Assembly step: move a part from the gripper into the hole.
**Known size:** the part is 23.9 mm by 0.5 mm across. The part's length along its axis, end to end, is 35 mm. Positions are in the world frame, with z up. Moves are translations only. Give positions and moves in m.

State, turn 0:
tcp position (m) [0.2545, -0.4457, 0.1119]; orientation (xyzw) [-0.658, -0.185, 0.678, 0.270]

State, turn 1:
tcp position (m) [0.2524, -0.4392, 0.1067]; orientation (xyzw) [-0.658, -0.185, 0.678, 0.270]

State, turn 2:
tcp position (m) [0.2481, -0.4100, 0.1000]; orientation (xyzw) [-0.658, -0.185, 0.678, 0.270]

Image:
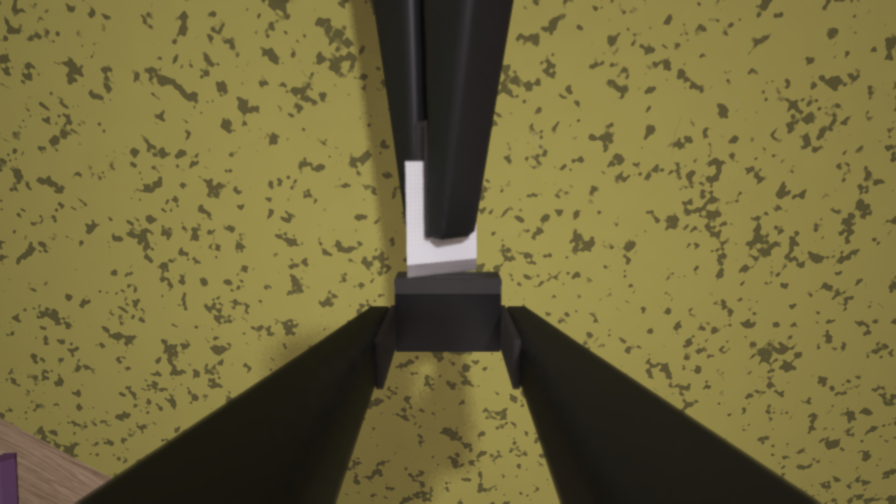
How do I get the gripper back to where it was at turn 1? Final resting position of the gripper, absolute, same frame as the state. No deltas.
[0.2524, -0.4392, 0.1067]

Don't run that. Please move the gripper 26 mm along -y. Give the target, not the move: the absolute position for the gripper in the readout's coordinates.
[0.2481, -0.4360, 0.1000]
